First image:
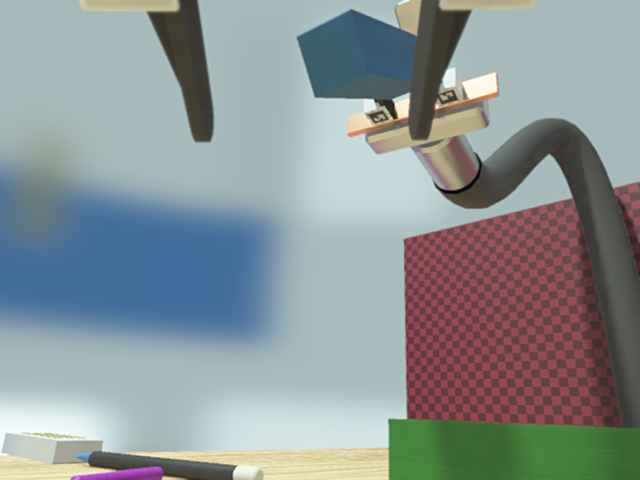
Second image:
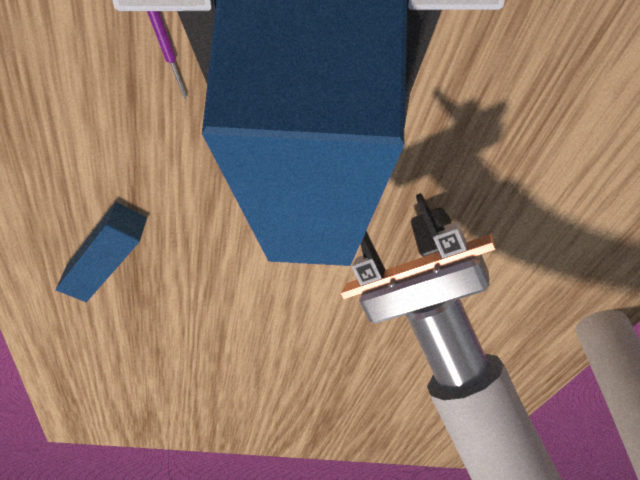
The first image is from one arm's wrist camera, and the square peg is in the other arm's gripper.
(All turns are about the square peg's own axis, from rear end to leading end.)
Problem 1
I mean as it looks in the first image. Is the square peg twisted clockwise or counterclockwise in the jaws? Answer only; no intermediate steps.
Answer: counterclockwise
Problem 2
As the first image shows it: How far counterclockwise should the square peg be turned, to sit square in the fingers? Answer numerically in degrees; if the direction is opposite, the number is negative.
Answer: -3.9
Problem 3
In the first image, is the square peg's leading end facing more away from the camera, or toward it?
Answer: toward
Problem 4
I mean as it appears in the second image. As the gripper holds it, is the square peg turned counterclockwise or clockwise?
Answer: clockwise
